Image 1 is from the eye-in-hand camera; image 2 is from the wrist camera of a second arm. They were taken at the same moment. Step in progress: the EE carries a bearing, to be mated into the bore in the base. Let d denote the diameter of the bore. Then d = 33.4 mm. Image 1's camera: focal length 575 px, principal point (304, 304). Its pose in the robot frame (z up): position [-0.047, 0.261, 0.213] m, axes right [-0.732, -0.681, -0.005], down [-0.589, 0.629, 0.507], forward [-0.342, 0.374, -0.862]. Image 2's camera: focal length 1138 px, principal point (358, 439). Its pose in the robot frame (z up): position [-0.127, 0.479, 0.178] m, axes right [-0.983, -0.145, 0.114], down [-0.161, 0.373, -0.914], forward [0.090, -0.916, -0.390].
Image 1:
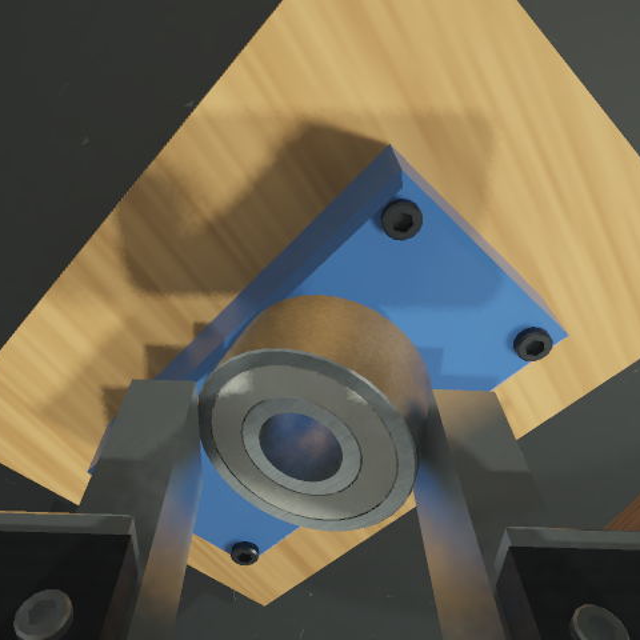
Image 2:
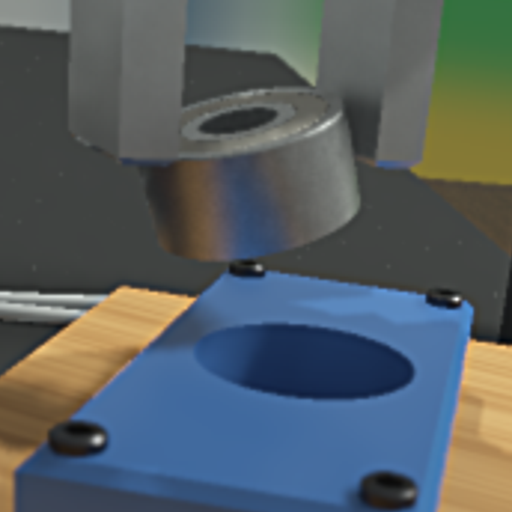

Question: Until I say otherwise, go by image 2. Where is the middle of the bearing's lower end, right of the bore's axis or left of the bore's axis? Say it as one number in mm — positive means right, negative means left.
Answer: -9

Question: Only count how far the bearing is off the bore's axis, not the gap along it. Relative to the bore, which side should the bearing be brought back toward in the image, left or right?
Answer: Right

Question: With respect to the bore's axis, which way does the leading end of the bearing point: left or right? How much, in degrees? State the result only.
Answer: 16 degrees right

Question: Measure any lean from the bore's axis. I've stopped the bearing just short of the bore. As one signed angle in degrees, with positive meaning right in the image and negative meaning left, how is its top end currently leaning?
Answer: -16°

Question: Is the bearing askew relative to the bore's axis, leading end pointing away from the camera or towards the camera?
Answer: away

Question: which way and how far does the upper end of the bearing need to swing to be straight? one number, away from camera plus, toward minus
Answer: +9°

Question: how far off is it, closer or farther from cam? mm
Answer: farther, 19 mm
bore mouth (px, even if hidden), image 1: (312, 415)
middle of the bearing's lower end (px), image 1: (329, 384)
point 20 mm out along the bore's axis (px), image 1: (313, 491)
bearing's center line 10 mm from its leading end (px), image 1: (311, 423)
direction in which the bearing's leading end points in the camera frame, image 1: [0.31, -0.46, 0.83]
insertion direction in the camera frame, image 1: [0.00, -0.51, 0.86]
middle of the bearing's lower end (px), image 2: (258, 216)
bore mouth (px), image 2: (305, 358)
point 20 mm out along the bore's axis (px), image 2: (318, 227)
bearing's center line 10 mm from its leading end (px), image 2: (245, 156)
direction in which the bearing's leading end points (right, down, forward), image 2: [0.15, 0.84, 0.53]
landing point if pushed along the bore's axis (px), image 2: (250, 315)
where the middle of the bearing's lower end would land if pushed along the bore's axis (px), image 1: (327, 329)
